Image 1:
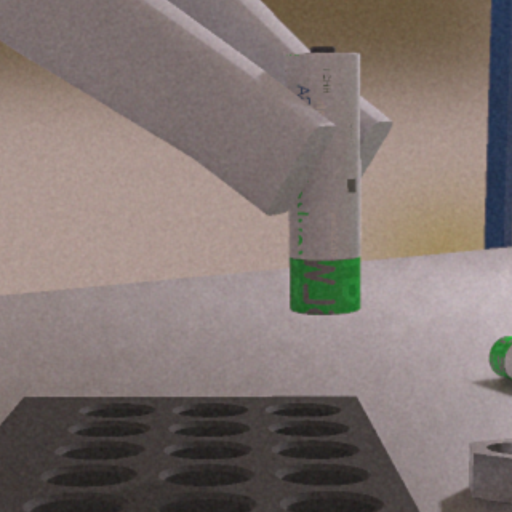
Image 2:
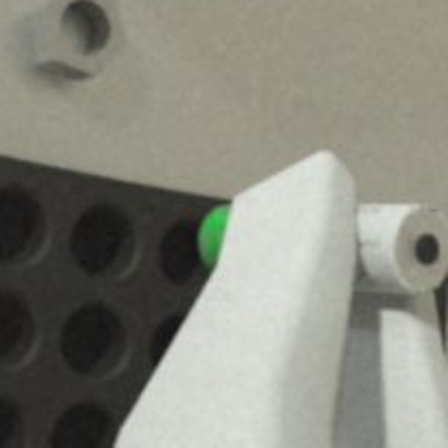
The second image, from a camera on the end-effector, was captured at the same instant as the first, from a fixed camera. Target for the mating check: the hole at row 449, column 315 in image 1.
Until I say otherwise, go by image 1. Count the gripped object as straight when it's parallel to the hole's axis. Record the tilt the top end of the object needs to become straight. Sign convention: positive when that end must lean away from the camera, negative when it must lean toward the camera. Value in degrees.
3°
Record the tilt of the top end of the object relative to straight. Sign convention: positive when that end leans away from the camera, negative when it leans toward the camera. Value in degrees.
-3°
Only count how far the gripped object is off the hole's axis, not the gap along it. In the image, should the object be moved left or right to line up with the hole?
Left
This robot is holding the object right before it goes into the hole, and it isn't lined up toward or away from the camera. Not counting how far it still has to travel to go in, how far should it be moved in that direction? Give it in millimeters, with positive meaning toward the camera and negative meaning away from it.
+8.9 mm
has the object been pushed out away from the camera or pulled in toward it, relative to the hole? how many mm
pushed out away from the camera, 8.9 mm
